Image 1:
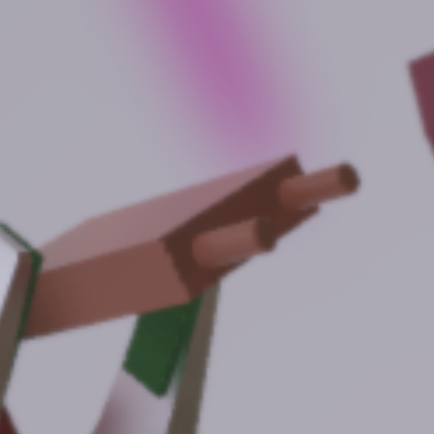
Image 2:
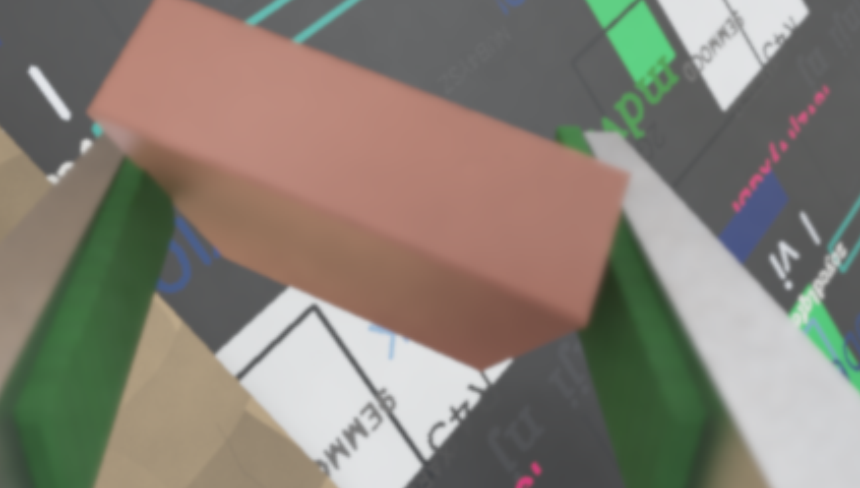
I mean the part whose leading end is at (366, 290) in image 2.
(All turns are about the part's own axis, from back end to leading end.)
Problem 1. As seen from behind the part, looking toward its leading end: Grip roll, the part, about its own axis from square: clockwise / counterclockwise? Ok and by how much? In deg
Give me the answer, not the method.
Clockwise, 23.4°
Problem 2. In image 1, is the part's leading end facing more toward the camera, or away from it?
Toward
